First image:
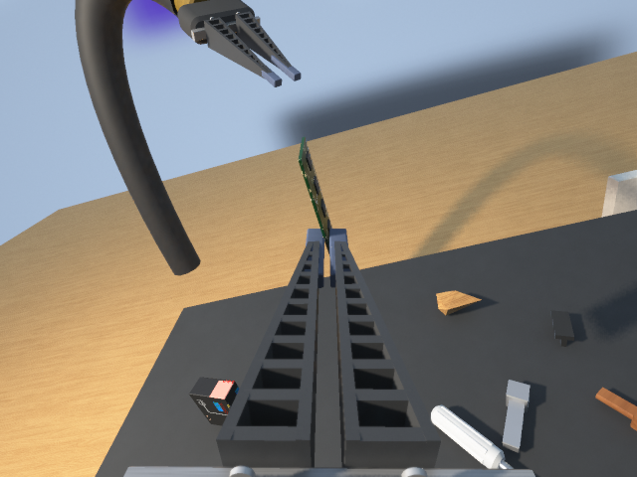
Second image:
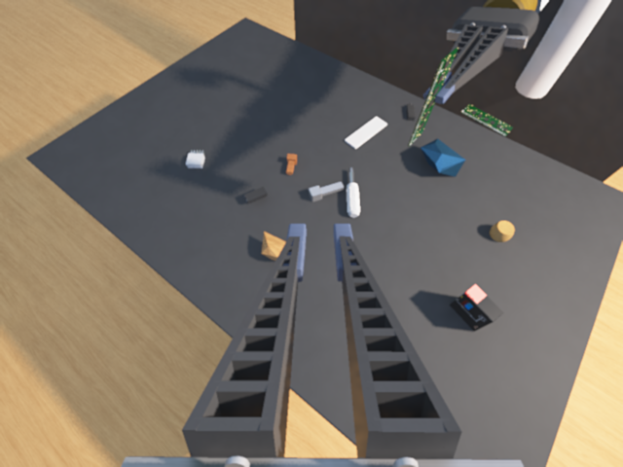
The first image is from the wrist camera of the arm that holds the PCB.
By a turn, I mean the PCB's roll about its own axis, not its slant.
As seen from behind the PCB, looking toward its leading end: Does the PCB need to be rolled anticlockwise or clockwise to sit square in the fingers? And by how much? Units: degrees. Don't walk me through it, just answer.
14° clockwise
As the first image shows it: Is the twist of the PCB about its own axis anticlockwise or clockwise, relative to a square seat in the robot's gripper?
Anticlockwise
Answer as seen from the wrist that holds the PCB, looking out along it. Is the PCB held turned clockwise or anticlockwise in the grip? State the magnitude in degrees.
14° anticlockwise
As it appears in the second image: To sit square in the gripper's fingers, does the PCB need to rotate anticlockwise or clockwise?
Anticlockwise
